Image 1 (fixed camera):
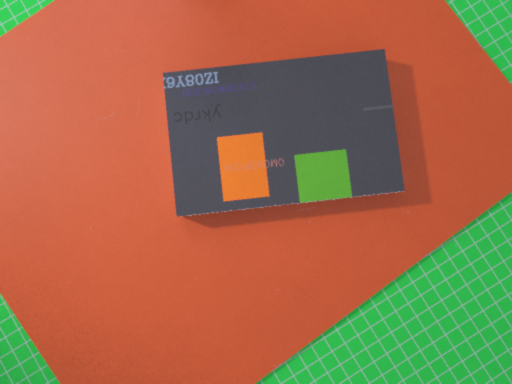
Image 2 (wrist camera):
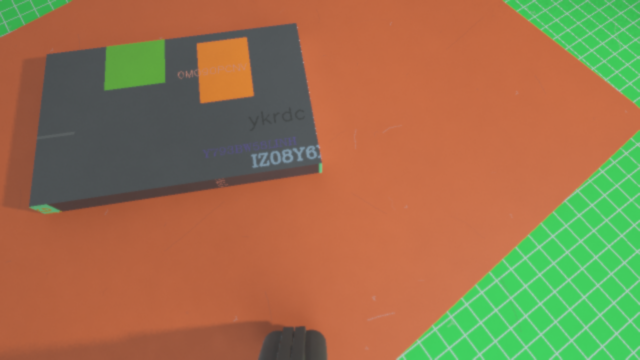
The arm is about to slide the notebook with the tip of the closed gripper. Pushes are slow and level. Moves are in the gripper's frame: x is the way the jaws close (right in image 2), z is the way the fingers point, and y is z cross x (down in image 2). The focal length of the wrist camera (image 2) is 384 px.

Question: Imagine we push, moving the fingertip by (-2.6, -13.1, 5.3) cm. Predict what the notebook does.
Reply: It slides, and turns counterclockwise by about 40° (seen from above).

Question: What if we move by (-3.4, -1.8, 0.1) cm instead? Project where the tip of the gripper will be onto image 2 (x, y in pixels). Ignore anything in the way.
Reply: (214, 304)

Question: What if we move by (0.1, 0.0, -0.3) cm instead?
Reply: (296, 347)

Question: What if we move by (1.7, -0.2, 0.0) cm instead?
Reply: (334, 339)
